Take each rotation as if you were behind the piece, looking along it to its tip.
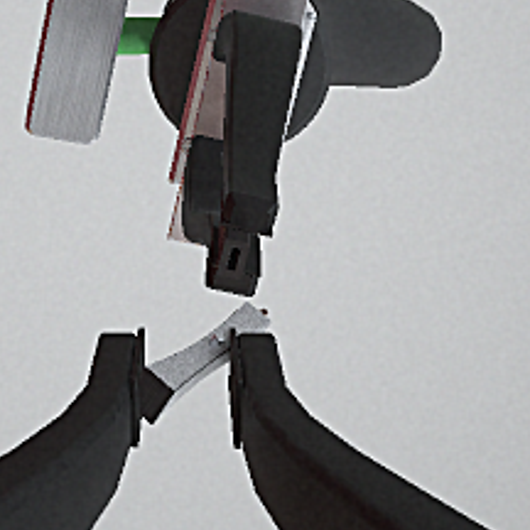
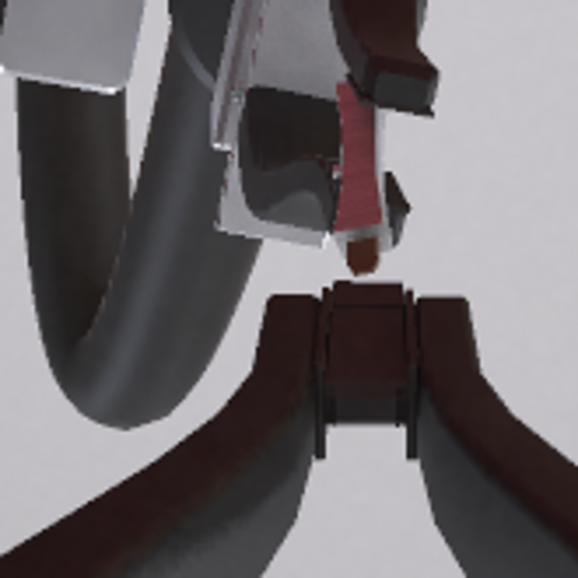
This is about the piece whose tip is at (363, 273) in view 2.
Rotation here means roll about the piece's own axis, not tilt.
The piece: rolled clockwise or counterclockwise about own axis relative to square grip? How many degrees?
31.2° clockwise
